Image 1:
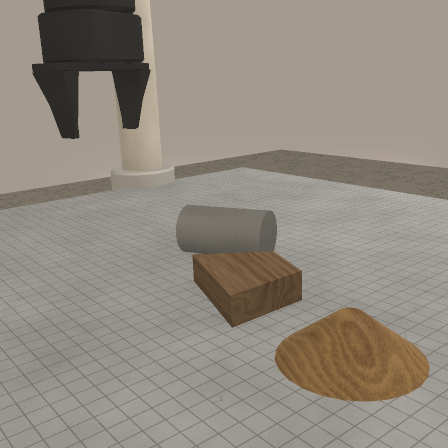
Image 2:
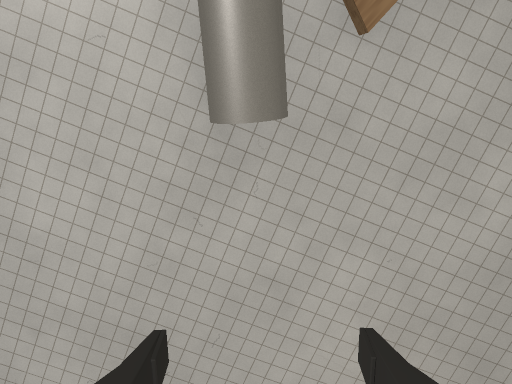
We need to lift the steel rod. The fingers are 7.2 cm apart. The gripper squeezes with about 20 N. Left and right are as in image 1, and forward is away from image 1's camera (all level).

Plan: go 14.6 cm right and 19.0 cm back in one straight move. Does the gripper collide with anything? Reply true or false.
false
